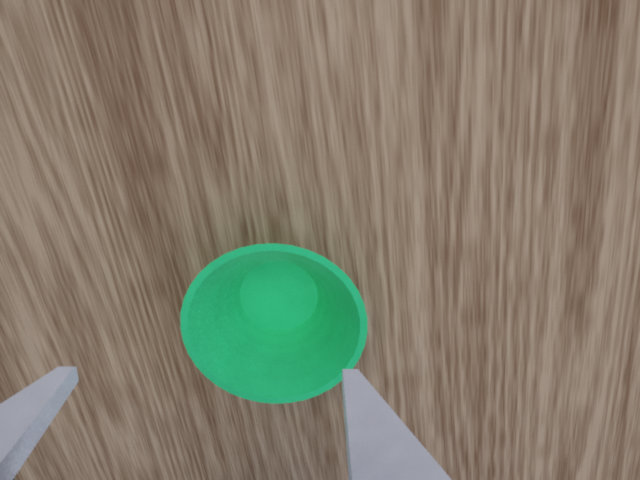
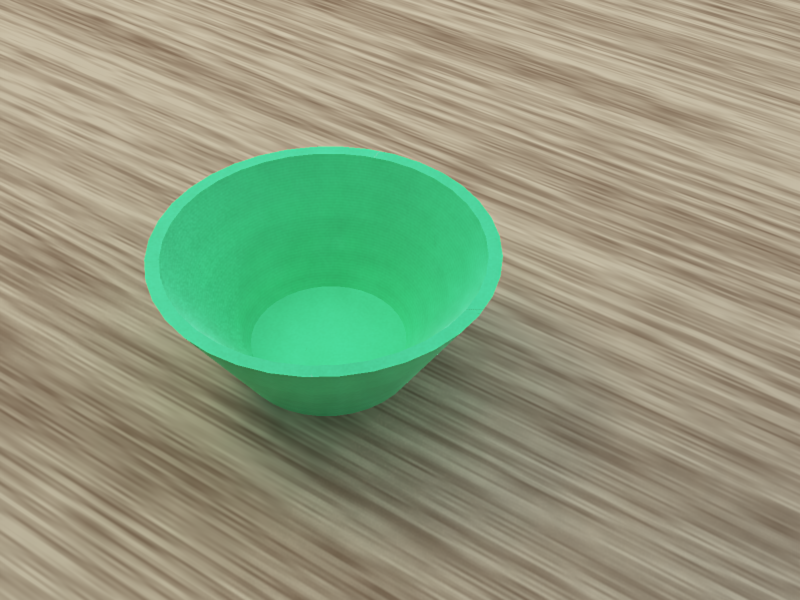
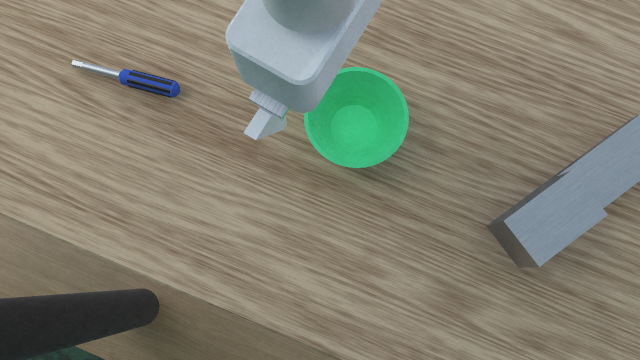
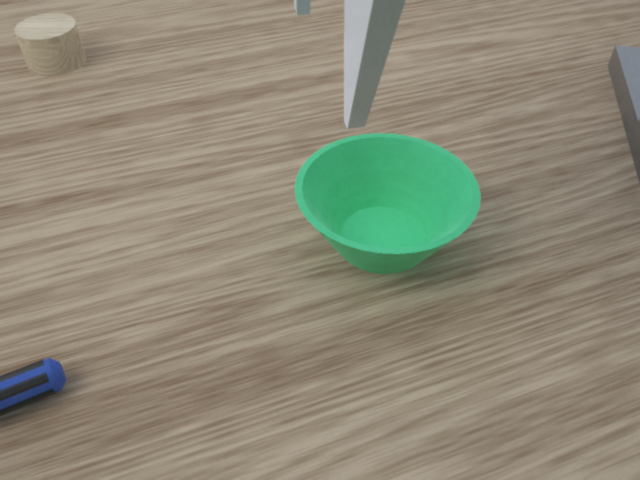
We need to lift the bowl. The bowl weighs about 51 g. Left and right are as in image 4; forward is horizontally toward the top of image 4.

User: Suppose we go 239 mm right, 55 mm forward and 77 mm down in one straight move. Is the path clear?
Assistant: No
